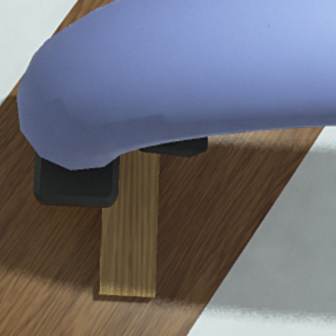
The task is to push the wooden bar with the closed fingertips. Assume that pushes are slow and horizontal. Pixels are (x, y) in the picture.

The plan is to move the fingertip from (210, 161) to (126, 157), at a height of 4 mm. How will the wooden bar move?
It slides, and turns counterclockwise by about 20° (seen from above).
